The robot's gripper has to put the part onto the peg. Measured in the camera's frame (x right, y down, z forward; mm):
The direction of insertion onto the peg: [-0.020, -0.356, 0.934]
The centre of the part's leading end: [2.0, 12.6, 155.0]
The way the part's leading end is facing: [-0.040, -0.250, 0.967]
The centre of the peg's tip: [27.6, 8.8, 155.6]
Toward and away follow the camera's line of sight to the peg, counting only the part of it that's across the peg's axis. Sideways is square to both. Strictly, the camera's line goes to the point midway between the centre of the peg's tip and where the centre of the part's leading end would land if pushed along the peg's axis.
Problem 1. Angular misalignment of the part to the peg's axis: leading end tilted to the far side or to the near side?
Far side
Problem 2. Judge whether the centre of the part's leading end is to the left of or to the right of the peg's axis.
Left
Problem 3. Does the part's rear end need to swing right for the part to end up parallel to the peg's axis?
No
